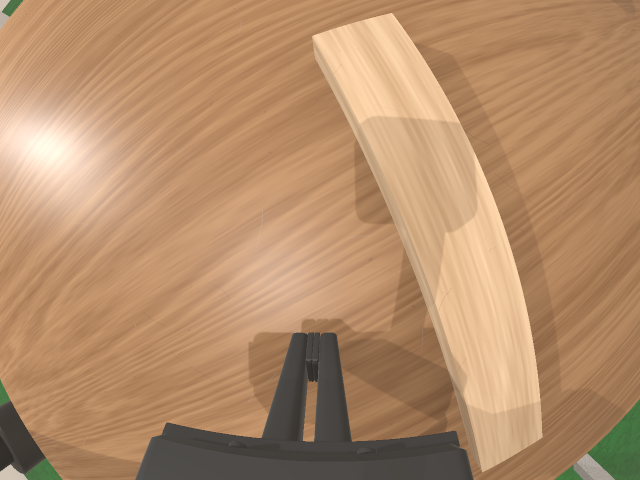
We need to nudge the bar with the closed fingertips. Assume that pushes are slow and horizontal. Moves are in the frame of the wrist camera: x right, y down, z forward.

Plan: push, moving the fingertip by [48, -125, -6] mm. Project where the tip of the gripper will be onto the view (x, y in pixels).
[422, 58]

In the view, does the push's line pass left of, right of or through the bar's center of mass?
Left of it

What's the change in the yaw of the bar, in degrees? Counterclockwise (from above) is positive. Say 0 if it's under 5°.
-20
